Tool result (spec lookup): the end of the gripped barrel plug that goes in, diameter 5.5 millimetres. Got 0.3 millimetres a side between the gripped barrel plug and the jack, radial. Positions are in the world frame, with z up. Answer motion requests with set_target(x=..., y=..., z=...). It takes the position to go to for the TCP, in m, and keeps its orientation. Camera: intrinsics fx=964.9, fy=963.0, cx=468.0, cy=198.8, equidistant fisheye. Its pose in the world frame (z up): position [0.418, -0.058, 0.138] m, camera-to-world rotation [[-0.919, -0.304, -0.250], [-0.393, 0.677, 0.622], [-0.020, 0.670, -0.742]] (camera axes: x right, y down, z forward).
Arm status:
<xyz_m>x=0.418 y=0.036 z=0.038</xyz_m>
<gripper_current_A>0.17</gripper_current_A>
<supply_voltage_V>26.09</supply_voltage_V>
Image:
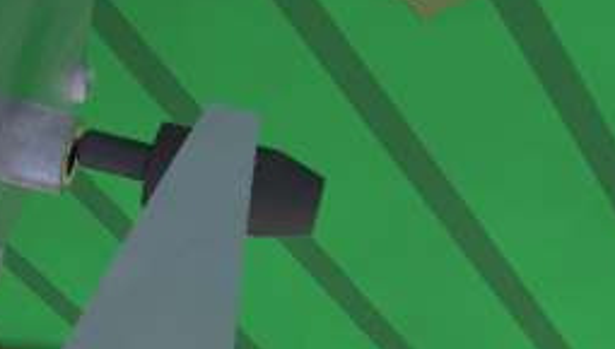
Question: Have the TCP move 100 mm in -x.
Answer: set_target(x=0.318, y=0.036, z=0.038)

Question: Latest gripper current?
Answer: 0.17 A
